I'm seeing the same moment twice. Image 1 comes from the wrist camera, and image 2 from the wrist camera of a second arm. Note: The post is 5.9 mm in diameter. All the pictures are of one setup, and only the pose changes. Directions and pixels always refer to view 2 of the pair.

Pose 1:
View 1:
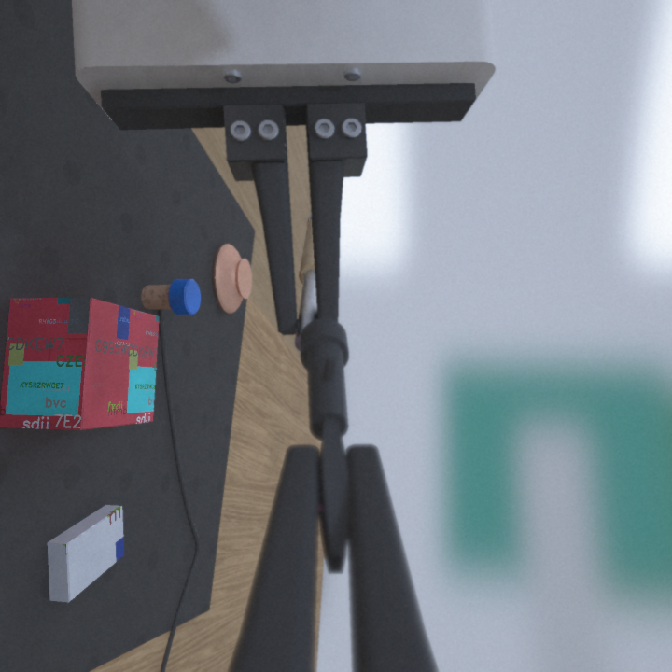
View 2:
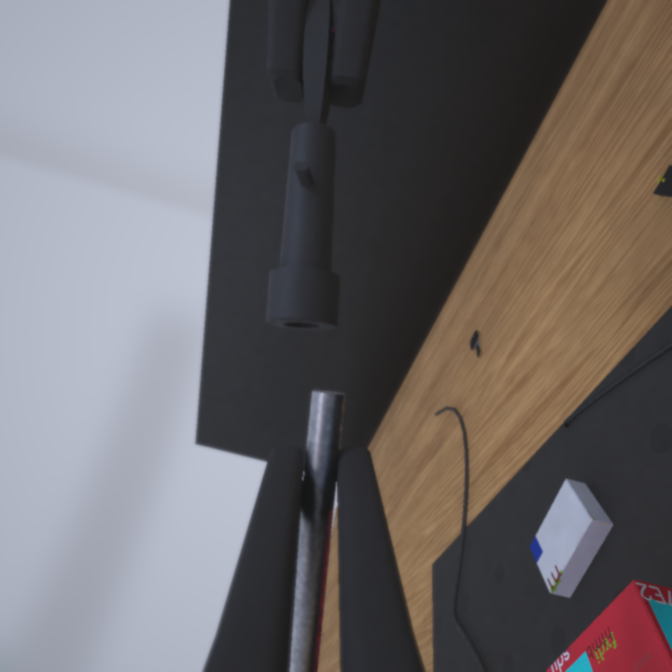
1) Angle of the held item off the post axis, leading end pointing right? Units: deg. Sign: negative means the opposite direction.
2
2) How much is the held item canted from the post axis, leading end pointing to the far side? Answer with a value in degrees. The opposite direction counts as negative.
-5
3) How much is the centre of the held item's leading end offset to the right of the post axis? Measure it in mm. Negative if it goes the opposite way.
-5.7
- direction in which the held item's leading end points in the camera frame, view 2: [-0.05, 0.99, -0.13]

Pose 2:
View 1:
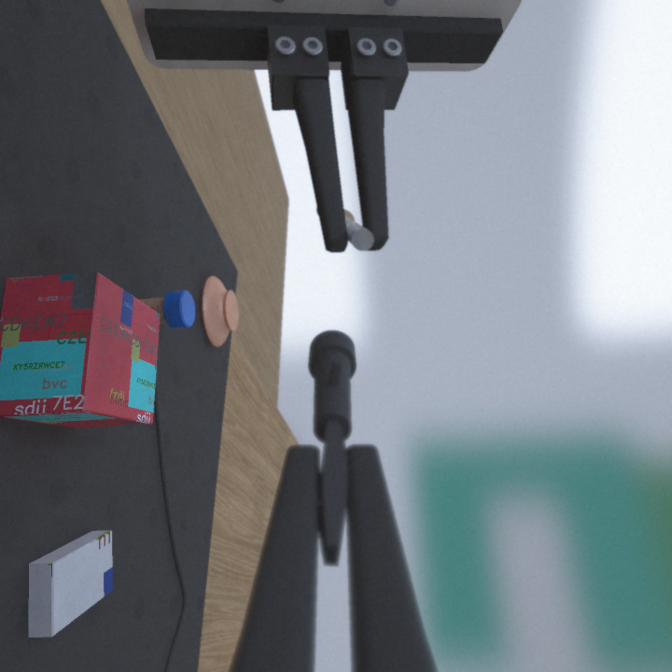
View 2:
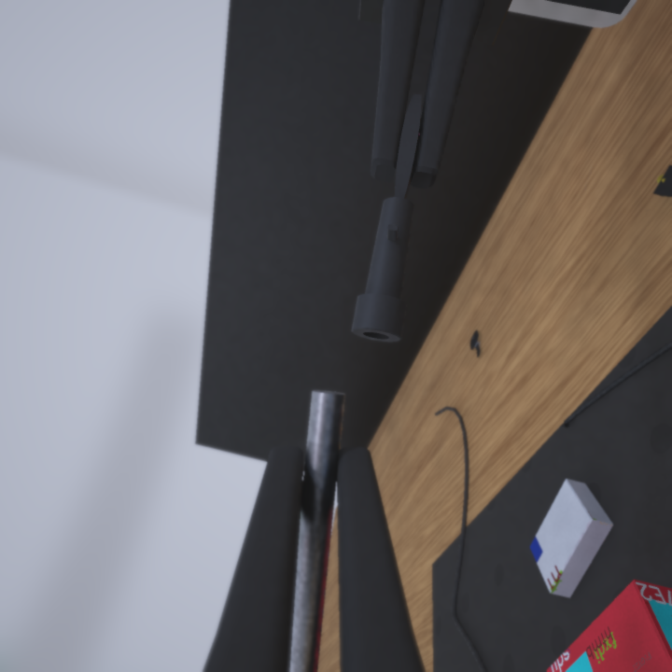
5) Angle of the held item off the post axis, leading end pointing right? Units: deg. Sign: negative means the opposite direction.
-4
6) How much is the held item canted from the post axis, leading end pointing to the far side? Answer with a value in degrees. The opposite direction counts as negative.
-10
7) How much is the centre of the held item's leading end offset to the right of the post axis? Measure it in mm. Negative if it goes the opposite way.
8.3
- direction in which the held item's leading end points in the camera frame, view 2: [-0.18, 0.96, -0.20]

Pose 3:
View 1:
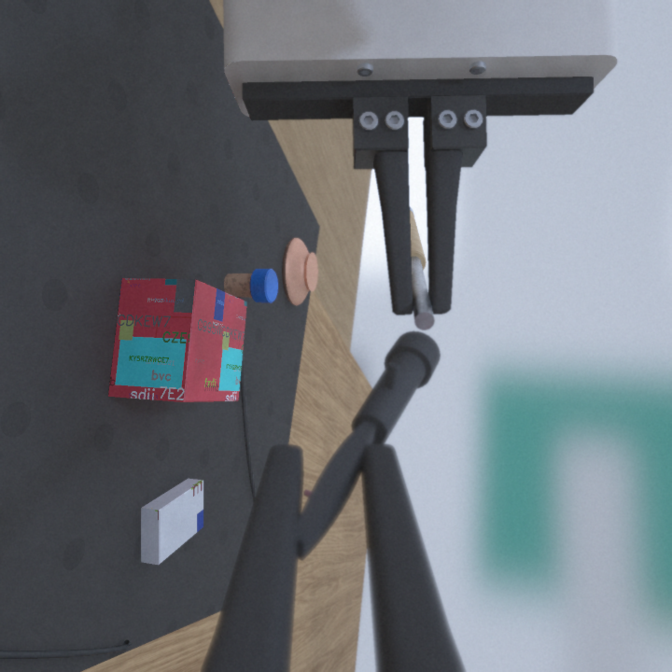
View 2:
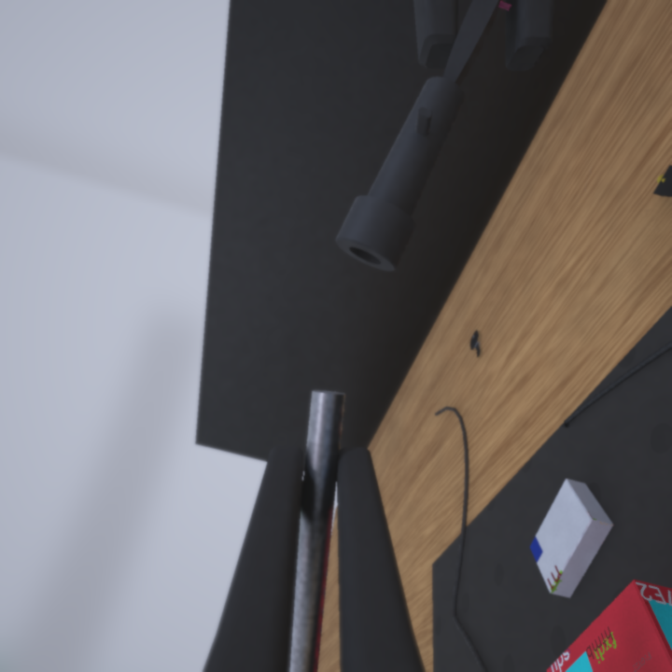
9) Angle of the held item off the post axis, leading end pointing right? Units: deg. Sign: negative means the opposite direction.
-20
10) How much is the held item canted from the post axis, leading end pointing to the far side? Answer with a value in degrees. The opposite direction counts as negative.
-3
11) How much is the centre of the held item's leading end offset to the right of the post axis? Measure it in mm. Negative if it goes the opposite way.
4.0
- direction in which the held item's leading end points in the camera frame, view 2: [-0.43, 0.90, -0.08]

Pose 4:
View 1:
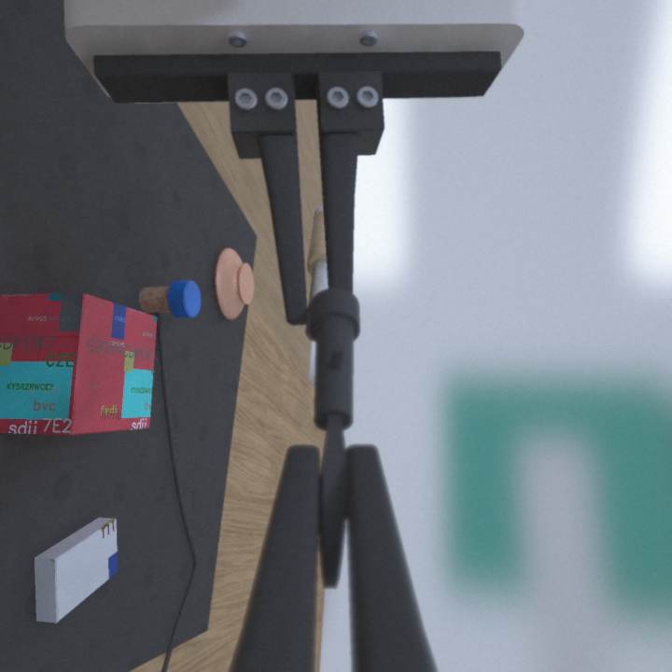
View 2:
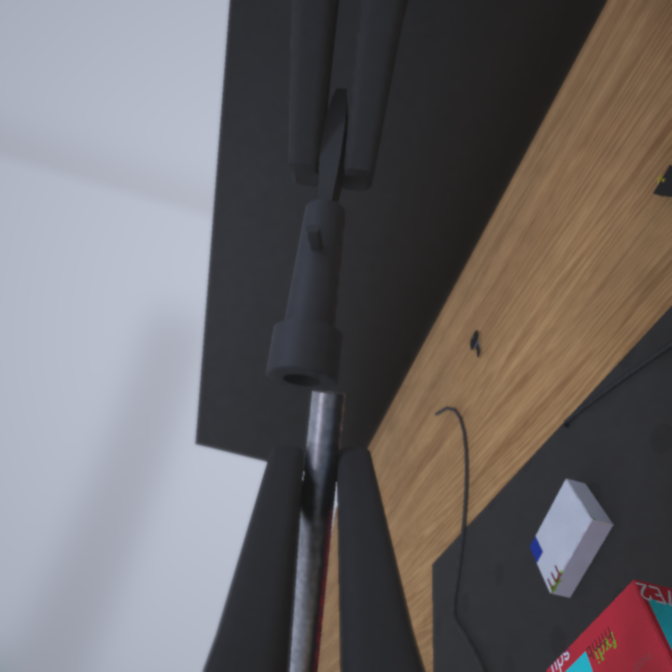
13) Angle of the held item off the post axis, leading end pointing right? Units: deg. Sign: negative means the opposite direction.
-2
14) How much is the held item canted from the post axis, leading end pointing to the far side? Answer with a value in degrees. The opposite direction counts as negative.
-21
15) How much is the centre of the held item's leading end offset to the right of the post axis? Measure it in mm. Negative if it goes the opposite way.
-4.8
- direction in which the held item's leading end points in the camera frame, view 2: [-0.10, 0.91, -0.39]

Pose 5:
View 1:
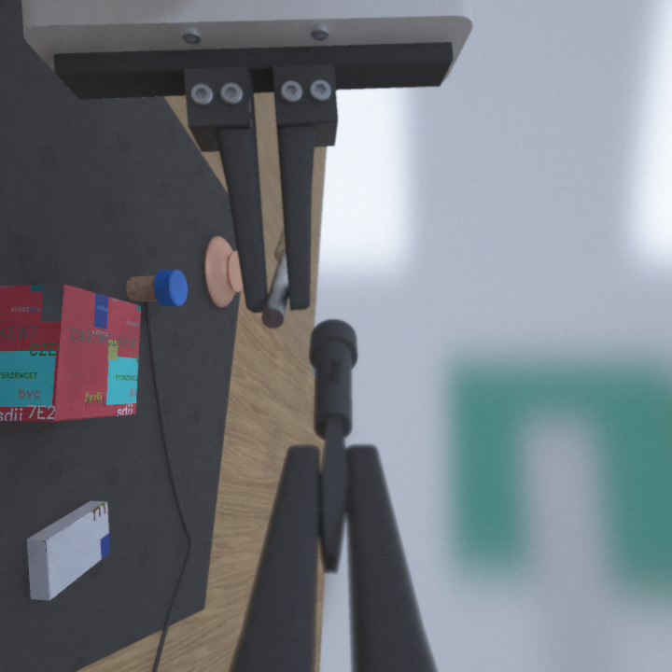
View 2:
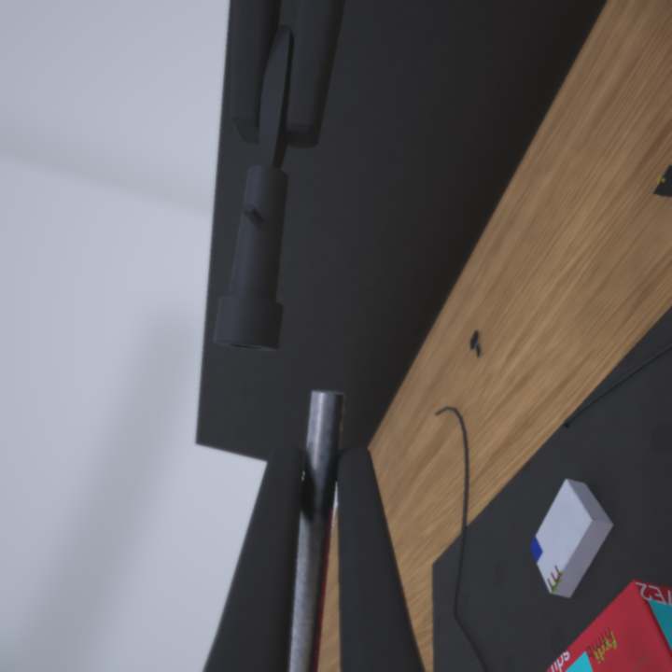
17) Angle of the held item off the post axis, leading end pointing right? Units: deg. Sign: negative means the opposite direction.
-1
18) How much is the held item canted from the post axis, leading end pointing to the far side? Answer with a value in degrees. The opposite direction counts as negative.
-5
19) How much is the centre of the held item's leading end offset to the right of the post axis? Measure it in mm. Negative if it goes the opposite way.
-15.6
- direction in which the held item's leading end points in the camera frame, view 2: [-0.10, 0.99, -0.12]

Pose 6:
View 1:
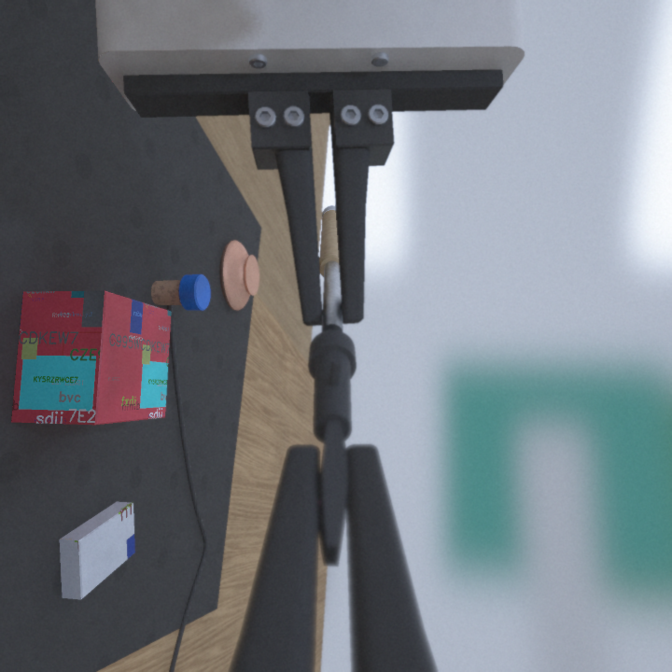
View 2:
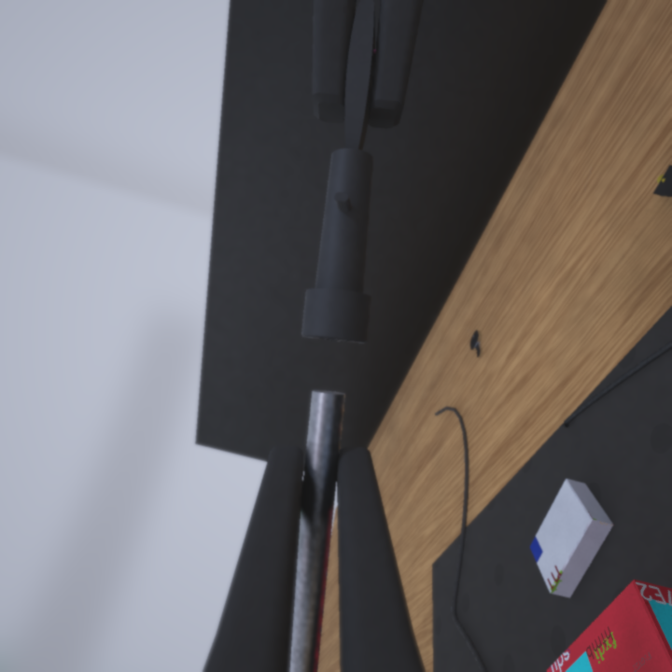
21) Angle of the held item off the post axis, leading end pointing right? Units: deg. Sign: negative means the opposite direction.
0
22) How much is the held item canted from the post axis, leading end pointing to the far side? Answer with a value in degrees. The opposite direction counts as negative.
0
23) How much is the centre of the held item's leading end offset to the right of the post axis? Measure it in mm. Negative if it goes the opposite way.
0.0
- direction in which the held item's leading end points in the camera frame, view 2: [-0.10, 0.99, -0.04]
